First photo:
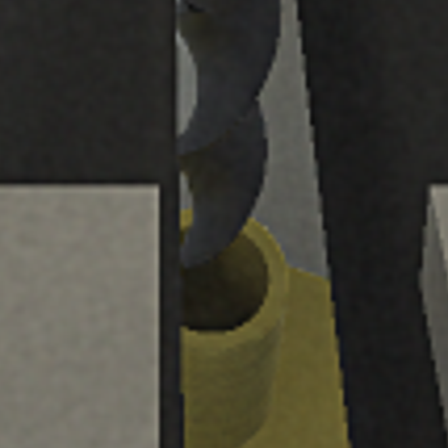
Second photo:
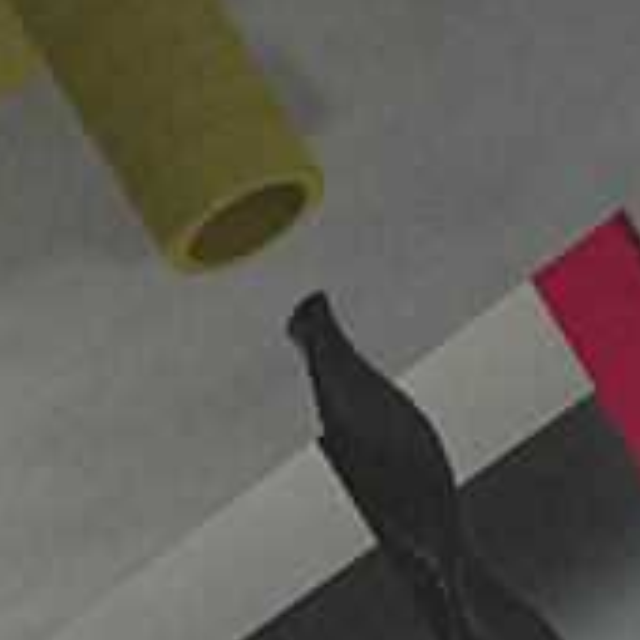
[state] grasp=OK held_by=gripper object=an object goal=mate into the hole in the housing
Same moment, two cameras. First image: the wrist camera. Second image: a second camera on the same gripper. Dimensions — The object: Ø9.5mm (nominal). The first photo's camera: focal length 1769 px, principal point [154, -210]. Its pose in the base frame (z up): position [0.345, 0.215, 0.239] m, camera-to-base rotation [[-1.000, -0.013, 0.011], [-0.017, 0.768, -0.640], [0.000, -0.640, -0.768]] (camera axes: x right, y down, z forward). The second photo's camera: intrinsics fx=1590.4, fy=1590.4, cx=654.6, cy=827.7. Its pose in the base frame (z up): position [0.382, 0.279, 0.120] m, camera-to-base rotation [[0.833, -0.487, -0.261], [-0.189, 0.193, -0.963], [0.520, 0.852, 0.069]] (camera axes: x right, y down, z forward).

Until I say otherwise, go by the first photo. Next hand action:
It's lined up and straight, so push it straight in.
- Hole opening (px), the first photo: [210, 276]
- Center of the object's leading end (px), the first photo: [212, 232]
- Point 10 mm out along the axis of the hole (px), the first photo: [212, 234]
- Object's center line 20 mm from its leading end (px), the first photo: [218, 135]
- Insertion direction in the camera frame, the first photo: [0.00, 0.64, 0.77]
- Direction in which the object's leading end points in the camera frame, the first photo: [0.00, 0.64, 0.77]
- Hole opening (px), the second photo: [248, 224]
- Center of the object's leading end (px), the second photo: [306, 315]
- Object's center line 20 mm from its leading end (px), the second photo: [420, 503]
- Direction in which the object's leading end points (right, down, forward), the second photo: [-0.52, -0.85, -0.07]
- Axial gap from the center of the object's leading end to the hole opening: 9.6 mm
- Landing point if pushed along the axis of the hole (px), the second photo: [250, 224]
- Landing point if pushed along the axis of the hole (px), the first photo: [210, 273]
